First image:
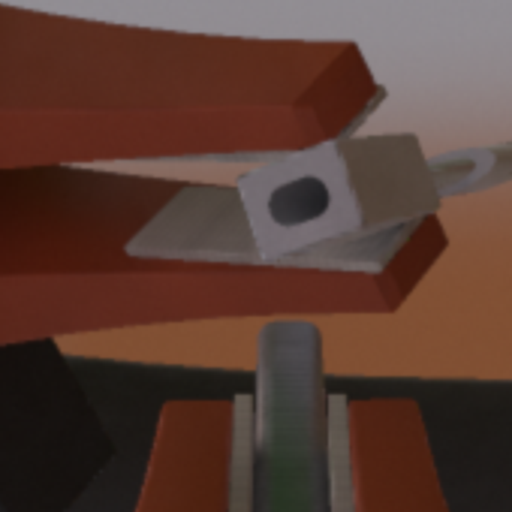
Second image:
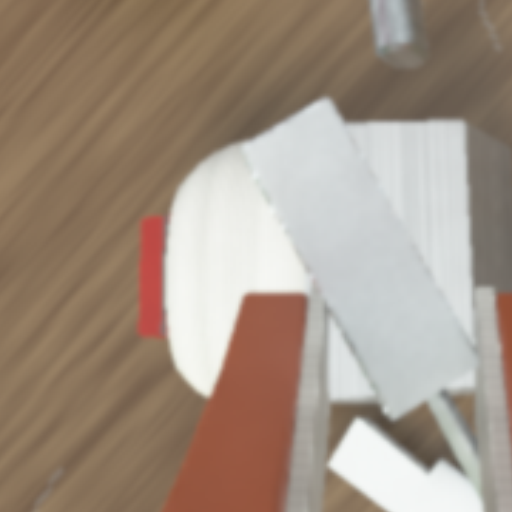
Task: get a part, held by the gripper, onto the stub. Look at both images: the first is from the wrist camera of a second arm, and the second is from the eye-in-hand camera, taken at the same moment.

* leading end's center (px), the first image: (298, 201)
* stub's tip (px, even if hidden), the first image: (289, 337)
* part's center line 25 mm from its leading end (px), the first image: (392, 184)
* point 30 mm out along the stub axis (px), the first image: (288, 201)
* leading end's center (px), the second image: (284, 127)
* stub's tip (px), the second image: (403, 59)
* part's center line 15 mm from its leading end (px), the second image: (383, 301)
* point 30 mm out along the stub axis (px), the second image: (459, 482)
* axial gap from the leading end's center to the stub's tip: 0.003 m
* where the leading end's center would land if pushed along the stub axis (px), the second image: (281, 96)
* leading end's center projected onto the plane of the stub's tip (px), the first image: (299, 213)
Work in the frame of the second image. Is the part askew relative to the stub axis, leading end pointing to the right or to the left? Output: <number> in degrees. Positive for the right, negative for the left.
-24
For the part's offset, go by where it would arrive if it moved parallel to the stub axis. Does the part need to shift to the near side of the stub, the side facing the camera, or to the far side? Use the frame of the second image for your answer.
near
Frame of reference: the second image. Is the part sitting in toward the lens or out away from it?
out
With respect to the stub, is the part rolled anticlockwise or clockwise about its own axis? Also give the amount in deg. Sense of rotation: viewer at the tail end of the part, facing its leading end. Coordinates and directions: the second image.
23° clockwise
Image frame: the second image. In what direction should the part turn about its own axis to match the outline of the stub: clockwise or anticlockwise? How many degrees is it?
23° anticlockwise
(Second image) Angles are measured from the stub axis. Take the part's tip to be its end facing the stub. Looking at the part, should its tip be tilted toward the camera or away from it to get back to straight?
away
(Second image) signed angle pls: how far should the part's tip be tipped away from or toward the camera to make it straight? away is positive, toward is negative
+14°
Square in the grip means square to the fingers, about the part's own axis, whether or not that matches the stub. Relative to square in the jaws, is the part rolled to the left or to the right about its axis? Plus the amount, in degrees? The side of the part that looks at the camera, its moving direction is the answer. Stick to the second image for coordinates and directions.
5° right
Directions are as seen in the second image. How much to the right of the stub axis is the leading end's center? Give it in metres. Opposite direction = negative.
-0.010
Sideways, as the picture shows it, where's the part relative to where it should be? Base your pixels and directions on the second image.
Too far left
